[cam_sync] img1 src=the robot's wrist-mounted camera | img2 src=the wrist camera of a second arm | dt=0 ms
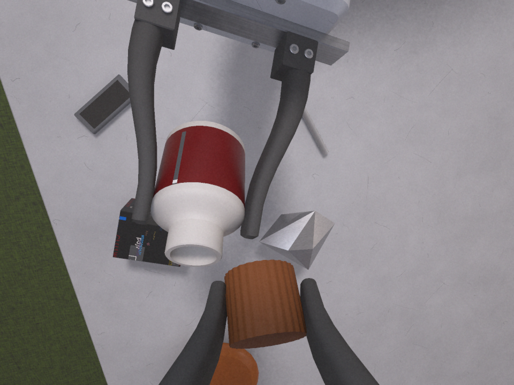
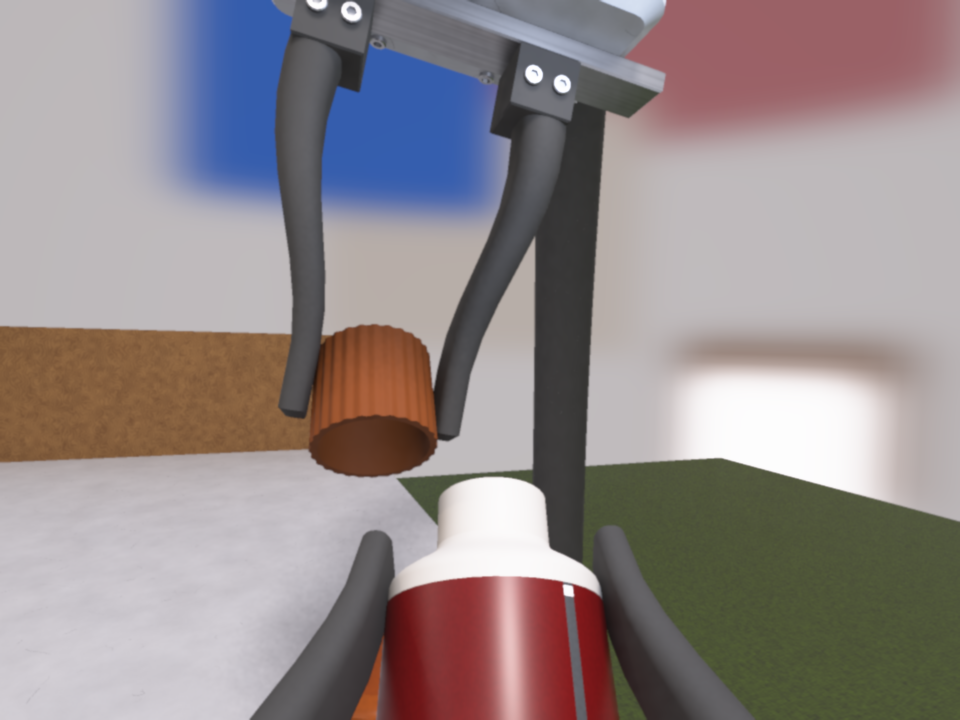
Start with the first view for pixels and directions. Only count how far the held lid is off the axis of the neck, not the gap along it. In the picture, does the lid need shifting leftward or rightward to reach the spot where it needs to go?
It needs shifting leftward.

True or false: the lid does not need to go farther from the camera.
False

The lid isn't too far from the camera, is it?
No, it isn't.

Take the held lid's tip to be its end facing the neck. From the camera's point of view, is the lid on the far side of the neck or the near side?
The near side

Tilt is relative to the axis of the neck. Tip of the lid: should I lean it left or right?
Right.

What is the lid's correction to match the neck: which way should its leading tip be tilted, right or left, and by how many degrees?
Right, 6.8 degrees
